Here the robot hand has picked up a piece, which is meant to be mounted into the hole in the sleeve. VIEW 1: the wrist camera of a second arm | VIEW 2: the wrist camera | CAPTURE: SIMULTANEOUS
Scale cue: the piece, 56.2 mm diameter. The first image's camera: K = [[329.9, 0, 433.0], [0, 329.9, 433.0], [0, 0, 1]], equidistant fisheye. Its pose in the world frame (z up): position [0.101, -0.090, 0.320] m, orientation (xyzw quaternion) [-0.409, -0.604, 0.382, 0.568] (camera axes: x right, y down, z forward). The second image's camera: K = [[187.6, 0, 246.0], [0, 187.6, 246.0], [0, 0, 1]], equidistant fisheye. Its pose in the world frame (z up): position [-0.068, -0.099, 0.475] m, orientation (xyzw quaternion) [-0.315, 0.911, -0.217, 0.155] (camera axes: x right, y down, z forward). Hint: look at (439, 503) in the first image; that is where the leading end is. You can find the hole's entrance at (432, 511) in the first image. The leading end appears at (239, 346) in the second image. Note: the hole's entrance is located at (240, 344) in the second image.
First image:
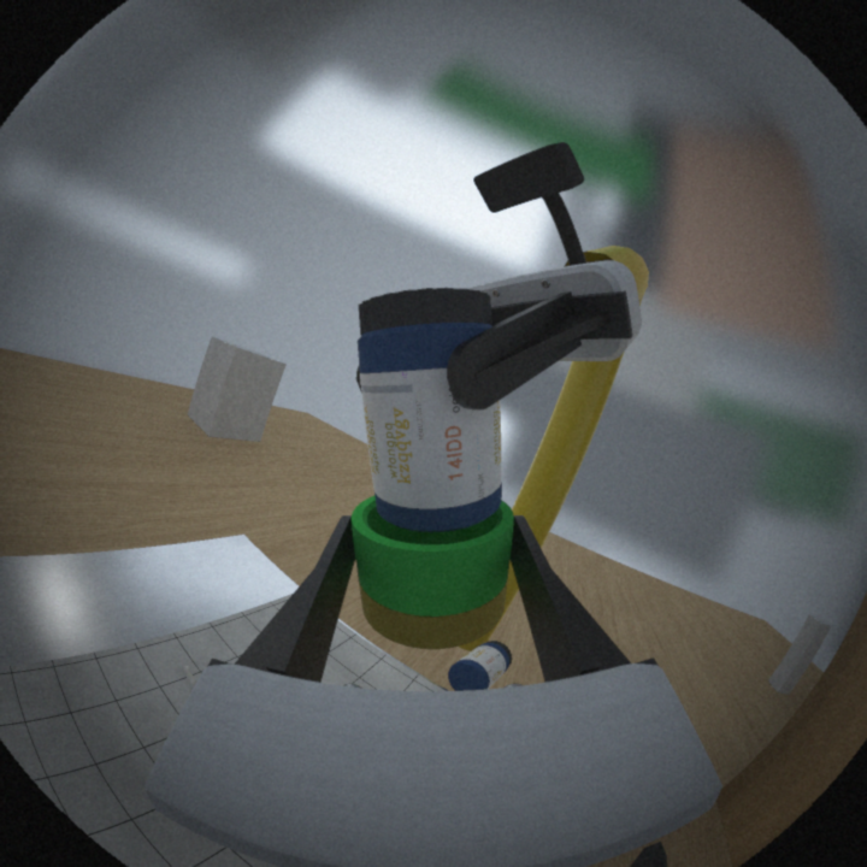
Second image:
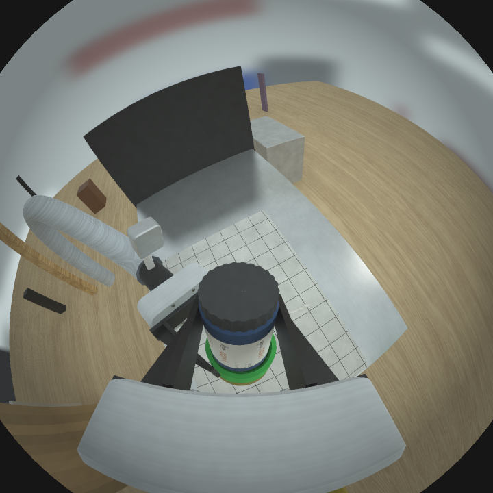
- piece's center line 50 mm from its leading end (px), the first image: (430, 391)
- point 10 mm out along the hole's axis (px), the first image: (432, 490)
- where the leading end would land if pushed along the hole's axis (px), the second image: (239, 347)
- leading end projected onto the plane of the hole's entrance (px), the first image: (439, 510)
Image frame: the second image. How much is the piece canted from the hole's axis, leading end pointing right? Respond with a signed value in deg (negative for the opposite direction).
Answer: 1
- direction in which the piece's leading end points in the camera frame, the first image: [0.07, 0.97, 0.23]
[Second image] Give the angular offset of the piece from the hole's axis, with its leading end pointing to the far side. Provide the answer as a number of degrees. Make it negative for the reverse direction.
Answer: -5
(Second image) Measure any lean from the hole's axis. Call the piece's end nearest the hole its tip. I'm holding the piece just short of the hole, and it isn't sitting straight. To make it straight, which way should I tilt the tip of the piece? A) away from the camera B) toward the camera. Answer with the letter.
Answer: A
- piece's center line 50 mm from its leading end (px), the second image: (239, 319)
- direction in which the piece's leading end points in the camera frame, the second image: [-0.02, 0.83, 0.56]
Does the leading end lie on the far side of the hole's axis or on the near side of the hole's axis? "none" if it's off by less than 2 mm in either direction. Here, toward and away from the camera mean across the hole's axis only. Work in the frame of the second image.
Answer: near side
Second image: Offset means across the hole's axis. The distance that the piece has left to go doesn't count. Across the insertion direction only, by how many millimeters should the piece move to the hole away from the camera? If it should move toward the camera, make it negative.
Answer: +3.0 mm
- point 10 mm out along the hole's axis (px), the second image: (240, 341)
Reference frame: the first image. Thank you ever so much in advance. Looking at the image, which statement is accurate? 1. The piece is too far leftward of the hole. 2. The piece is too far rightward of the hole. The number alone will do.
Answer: 2
